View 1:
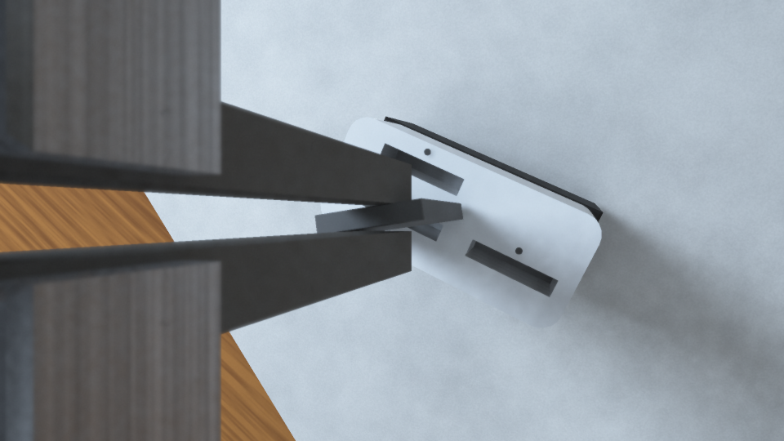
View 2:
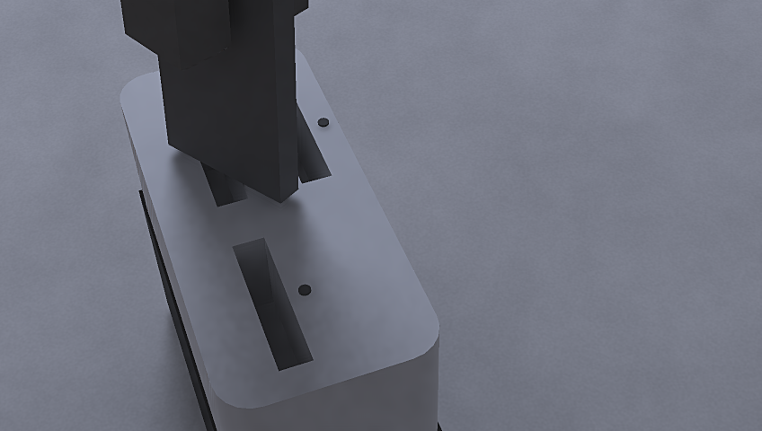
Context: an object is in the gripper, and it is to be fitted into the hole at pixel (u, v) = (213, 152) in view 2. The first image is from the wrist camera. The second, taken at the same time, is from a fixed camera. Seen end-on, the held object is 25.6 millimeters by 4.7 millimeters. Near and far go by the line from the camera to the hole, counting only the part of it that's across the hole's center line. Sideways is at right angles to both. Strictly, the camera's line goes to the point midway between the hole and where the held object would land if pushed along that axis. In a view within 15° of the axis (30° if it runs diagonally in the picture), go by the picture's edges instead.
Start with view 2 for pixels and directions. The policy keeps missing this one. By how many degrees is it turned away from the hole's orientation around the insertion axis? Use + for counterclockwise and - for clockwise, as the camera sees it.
33.7°
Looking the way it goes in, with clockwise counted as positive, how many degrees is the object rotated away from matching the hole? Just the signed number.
-33.7
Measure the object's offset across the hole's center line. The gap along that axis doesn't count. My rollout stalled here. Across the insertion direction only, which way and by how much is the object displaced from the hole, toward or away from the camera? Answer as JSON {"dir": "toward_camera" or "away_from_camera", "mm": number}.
{"dir": "toward_camera", "mm": 6}
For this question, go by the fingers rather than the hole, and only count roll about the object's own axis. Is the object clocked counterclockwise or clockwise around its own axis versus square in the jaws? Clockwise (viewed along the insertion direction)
counterclockwise
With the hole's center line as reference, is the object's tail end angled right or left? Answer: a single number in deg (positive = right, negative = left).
4.1
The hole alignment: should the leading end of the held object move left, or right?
left
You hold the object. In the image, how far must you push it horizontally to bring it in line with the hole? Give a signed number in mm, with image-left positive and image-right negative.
+3 mm
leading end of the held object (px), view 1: (420, 217)
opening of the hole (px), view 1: (400, 214)
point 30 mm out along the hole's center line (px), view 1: (366, 226)
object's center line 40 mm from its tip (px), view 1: (370, 217)
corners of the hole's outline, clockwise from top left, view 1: (366, 188), (443, 225), (436, 241), (359, 204)
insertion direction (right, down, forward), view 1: [0.29, -0.11, 0.95]
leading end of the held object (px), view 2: (232, 167)
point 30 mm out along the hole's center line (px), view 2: (188, 14)
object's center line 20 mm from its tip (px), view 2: (225, 70)
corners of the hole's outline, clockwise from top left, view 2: (180, 109), (209, 102), (248, 198), (217, 207)
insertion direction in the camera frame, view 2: [0.02, 0.68, 0.73]
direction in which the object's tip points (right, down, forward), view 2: [-0.03, 0.75, 0.66]
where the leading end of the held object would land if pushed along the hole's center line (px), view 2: (232, 171)
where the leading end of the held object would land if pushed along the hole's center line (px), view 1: (420, 217)
